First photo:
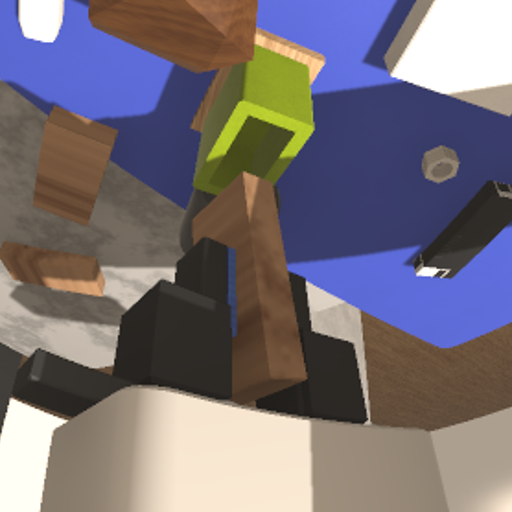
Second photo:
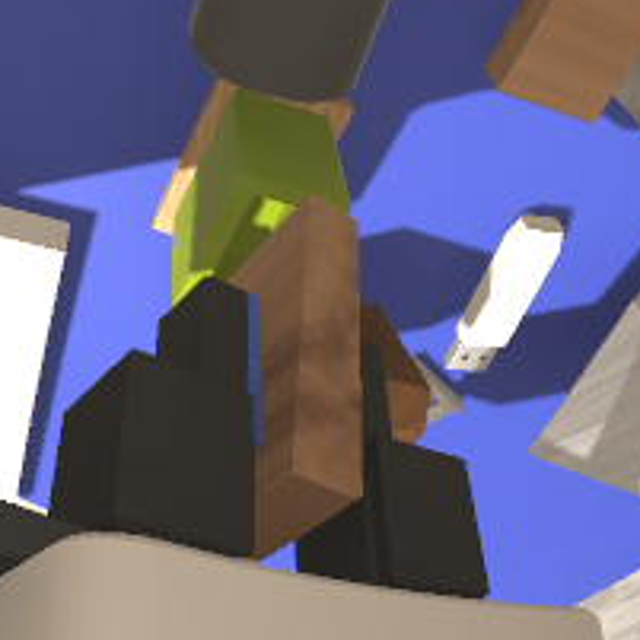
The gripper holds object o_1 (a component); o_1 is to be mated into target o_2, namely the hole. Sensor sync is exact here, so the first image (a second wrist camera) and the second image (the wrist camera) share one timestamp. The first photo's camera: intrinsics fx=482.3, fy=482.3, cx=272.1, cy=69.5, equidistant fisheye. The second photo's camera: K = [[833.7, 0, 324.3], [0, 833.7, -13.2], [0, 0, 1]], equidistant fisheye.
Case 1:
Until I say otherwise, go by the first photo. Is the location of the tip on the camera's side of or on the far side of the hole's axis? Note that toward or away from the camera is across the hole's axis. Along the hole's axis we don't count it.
far side
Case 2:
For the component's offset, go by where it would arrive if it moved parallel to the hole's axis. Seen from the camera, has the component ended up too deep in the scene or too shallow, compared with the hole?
Too deep
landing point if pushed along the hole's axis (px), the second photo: (284, 224)
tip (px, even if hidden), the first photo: (230, 200)
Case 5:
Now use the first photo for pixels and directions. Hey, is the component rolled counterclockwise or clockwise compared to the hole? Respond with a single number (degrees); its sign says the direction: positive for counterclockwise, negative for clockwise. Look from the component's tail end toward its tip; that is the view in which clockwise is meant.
-12
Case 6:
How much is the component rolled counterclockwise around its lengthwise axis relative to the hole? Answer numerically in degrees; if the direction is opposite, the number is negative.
-12
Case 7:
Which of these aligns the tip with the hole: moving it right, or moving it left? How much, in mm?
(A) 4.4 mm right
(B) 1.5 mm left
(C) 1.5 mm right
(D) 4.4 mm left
A
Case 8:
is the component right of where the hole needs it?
no
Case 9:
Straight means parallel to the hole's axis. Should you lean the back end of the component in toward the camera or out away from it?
toward
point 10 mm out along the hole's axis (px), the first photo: (247, 185)
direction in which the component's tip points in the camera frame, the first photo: [-0.13, -0.62, 0.77]
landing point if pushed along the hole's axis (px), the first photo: (232, 180)
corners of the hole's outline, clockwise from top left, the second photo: (253, 194), (325, 215), (261, 322), (195, 306)
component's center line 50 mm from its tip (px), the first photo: (249, 368)
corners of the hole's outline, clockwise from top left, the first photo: (248, 114), (296, 132), (250, 197), (207, 183)
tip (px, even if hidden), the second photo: (288, 253)
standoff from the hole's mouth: 7.8 mm
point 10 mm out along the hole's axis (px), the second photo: (261, 301)
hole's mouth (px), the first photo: (249, 159)
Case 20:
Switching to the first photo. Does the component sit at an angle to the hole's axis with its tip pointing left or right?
left
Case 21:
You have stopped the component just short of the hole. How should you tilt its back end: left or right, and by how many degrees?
Left, 9°
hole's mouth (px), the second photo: (257, 263)
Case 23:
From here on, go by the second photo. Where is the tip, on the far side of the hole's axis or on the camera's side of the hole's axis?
camera's side
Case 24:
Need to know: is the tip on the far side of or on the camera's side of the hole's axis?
camera's side
